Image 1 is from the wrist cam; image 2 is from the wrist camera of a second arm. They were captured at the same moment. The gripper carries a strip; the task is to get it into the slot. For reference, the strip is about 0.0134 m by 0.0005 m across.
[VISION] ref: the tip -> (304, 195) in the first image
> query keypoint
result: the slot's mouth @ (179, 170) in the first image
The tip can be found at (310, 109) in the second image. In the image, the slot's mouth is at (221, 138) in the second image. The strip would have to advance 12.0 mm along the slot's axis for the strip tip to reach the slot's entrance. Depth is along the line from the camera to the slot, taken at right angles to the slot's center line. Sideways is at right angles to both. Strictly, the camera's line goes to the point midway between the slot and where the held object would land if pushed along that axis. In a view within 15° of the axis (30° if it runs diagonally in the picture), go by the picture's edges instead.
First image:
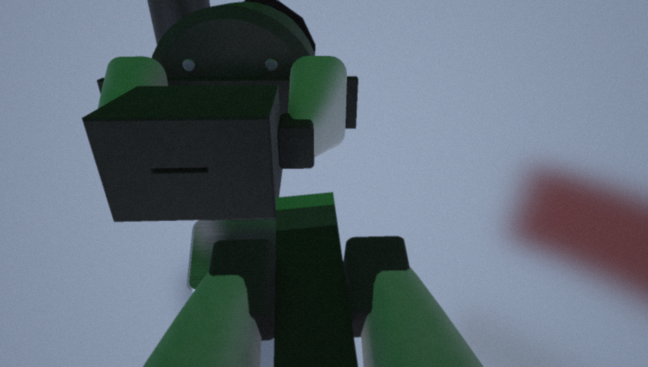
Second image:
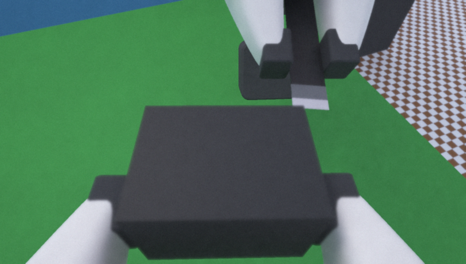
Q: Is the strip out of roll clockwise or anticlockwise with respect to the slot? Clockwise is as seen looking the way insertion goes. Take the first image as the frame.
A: Anticlockwise
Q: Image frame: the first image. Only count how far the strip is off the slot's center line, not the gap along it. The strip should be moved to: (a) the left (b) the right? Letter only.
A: a
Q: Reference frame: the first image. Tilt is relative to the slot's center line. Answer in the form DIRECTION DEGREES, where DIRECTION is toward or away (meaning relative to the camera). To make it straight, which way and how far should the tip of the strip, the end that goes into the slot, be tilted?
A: away 13.5
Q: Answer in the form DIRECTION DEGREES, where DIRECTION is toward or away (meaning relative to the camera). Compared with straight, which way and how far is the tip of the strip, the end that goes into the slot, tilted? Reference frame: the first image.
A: toward 13.5
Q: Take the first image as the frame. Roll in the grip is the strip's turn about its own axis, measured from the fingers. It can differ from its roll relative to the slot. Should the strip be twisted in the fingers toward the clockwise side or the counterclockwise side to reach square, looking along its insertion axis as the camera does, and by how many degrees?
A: the clockwise side, 3.9 degrees
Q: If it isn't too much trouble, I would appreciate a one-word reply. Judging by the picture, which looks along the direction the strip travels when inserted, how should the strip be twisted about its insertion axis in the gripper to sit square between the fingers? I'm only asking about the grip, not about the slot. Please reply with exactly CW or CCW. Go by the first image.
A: CW
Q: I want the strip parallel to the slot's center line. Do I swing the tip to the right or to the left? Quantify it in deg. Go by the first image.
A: Right, 8.0 deg
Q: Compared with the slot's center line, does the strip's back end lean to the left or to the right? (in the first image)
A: Right
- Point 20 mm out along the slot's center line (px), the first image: (150, 212)
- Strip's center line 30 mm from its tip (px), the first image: (312, 317)
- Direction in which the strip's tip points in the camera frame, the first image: [-0.08, -0.68, 0.73]
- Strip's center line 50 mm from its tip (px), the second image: (299, 9)
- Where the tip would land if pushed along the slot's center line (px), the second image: (318, 135)
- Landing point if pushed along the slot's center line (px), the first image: (304, 172)
